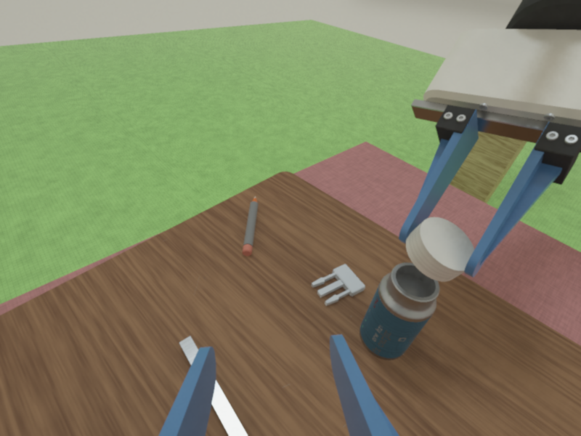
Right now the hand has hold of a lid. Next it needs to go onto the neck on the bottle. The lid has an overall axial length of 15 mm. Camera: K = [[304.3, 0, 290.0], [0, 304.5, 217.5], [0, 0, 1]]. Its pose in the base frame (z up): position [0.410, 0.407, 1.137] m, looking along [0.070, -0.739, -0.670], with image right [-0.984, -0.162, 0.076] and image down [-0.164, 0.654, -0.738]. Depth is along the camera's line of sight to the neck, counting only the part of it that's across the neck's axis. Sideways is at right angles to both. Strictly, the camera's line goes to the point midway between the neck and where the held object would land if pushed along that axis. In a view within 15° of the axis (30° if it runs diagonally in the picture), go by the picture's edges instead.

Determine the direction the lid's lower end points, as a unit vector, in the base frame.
[0.23, -0.16, -0.96]
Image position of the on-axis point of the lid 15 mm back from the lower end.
(447, 242)
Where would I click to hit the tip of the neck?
(415, 280)
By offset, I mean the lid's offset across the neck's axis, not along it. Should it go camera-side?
Yes.
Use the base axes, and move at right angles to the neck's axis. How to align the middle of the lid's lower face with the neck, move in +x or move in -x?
+x
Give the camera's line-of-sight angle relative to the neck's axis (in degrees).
44°
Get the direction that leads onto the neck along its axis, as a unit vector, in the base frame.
[0.00, 0.00, -1.00]
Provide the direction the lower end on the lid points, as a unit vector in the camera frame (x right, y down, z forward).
[-0.27, 0.57, 0.78]
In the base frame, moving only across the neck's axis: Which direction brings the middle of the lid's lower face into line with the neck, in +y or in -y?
+y
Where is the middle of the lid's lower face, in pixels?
(431, 254)
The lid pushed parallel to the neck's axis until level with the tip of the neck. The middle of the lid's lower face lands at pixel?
(417, 278)
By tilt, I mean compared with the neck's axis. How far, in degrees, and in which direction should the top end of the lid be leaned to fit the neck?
16° to the left
